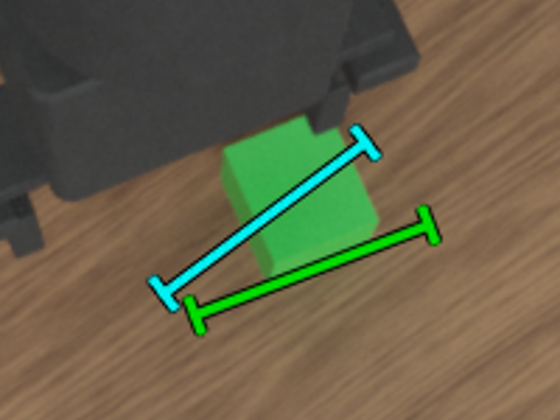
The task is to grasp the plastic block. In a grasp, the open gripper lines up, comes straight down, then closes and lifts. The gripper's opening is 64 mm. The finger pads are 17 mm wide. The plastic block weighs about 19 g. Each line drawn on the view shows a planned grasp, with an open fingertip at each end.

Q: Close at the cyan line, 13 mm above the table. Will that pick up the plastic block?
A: Yes
